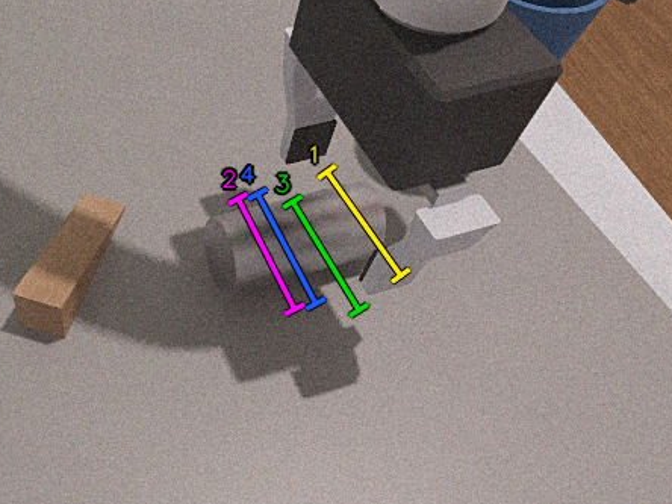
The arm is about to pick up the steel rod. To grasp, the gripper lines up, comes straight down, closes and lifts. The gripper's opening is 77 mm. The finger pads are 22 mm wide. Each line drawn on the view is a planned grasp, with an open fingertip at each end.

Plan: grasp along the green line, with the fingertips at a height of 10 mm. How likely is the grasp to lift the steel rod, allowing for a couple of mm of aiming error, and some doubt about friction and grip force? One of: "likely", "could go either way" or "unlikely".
likely
